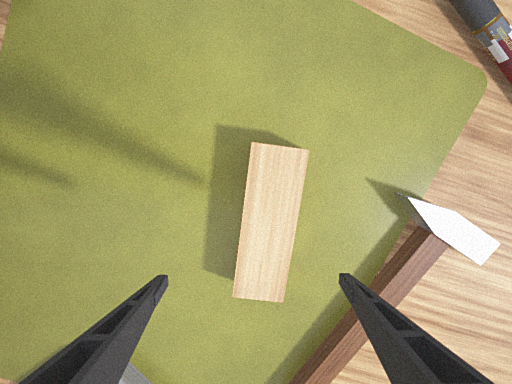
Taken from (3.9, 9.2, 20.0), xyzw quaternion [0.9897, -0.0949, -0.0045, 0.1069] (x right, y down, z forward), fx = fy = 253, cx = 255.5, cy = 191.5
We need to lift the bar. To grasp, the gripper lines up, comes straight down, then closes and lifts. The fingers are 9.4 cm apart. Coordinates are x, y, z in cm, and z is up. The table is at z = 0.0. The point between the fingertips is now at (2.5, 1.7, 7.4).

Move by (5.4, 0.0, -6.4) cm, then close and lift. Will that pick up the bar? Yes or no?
No

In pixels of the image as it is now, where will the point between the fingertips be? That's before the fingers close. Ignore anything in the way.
(320, 223)

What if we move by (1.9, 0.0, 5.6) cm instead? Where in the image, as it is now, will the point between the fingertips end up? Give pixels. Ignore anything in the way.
(309, 360)

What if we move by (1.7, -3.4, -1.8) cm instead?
(289, 306)

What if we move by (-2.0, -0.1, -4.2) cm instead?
(226, 252)

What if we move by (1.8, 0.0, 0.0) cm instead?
(286, 273)
